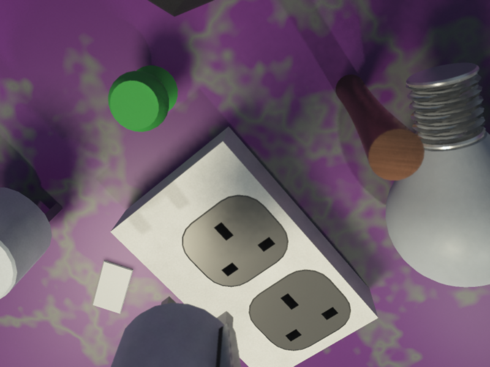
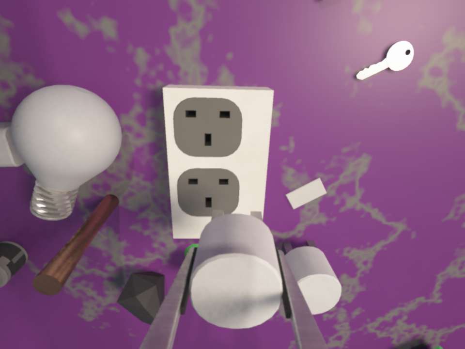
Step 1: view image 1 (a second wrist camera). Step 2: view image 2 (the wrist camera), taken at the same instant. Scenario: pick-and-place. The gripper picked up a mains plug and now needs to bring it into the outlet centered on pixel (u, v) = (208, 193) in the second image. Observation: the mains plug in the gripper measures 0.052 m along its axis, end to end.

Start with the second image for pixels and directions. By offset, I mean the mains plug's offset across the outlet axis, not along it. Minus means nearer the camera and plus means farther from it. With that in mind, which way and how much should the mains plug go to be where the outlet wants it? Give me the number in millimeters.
-2.3 mm
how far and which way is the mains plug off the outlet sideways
18.1 mm right
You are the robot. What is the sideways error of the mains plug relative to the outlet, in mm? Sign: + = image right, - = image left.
+18.1 mm
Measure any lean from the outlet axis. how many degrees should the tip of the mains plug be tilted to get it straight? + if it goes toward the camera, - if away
+2°
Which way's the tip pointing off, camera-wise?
Away from the camera.
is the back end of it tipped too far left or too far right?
left
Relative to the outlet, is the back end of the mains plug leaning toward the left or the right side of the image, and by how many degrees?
Toward the left side, 4 degrees
